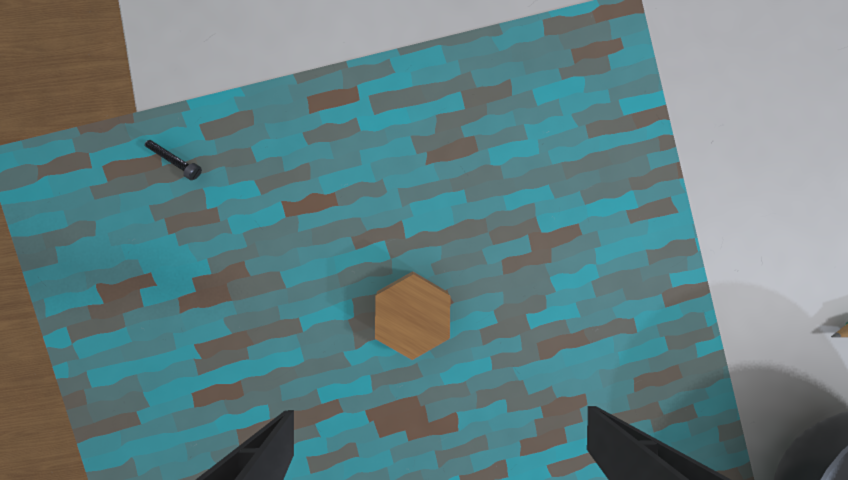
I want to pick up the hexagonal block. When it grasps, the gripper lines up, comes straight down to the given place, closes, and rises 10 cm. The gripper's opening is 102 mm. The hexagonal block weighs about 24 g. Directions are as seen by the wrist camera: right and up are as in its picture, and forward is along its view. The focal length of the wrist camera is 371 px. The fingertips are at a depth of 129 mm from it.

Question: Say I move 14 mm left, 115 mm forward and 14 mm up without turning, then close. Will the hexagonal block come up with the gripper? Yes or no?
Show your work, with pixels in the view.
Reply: Open fingertips: (334, 318) and (490, 318)
Their height above the table: 24 mm
Way in: clear.
Between the pads: nothing. They close 6 mm short of it.
Answer: No

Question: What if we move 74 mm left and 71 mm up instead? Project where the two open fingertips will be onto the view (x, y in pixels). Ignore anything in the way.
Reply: (75, 224) and (378, 228)

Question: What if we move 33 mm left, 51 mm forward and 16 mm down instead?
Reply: (262, 410) and (474, 407)

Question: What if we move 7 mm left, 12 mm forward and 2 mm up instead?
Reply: (286, 410) and (555, 406)

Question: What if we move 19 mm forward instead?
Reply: (311, 407) and (566, 403)

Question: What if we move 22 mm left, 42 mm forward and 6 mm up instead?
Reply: (277, 372) and (499, 370)

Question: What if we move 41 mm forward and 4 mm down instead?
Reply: (326, 393) and (548, 390)

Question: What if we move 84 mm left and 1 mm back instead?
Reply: (40, 434) and (347, 429)
